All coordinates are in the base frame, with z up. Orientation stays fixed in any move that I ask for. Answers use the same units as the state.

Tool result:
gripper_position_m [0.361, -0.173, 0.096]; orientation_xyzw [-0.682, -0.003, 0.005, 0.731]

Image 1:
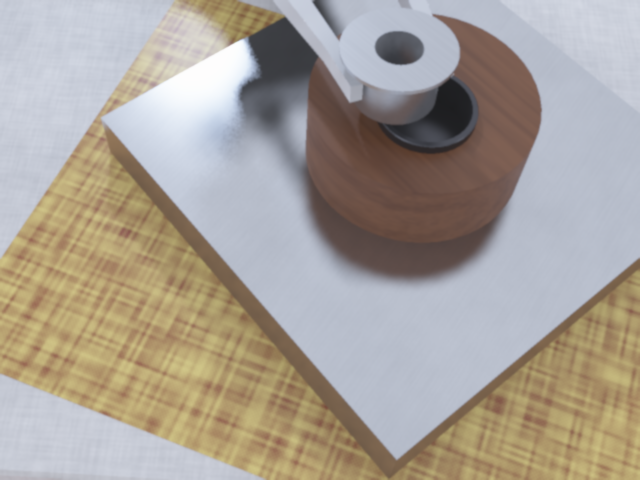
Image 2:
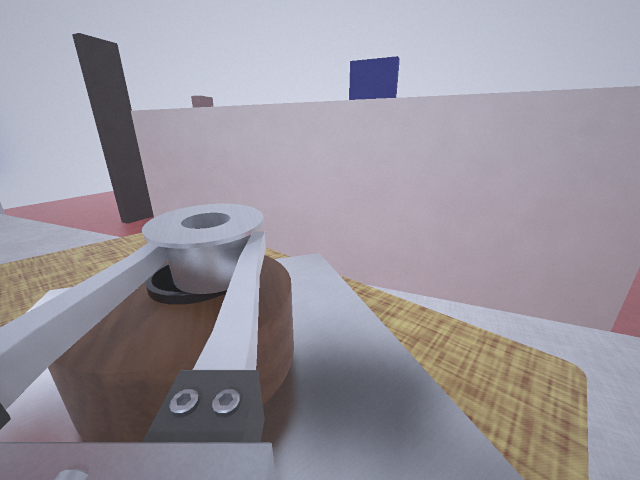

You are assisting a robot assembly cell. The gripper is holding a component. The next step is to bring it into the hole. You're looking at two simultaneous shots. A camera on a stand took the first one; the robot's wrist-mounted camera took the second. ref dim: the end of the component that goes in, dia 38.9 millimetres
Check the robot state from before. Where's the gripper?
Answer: [0.361, -0.173, 0.096]
